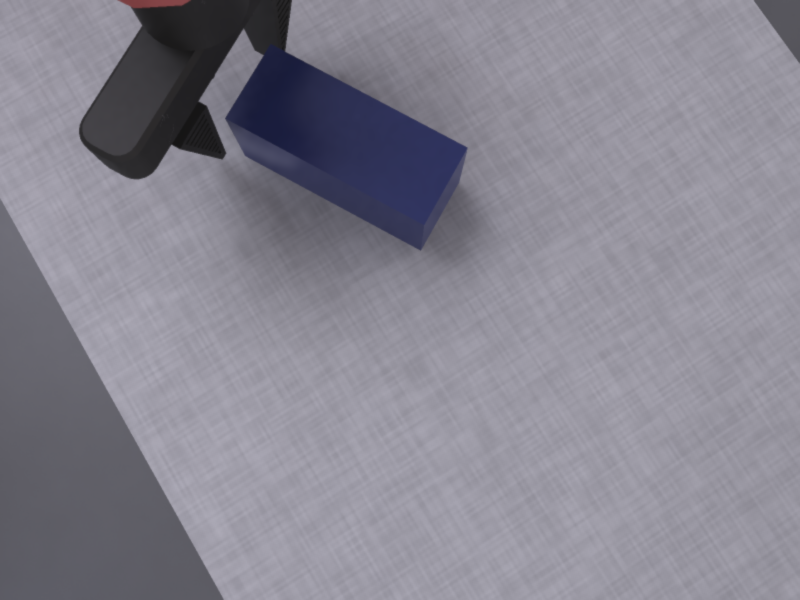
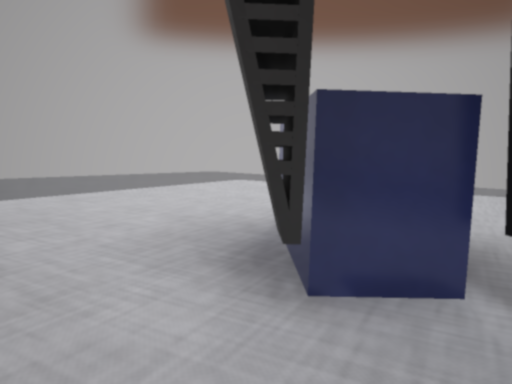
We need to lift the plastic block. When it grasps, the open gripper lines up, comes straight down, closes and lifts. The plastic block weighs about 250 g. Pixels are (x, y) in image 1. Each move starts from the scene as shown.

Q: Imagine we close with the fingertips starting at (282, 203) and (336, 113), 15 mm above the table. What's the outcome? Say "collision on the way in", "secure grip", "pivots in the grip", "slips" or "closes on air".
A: collision on the way in

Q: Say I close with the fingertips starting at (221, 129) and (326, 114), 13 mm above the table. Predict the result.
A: A finger hits the plastic block on the way in.

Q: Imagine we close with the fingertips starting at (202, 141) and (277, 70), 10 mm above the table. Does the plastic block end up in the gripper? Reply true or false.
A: false
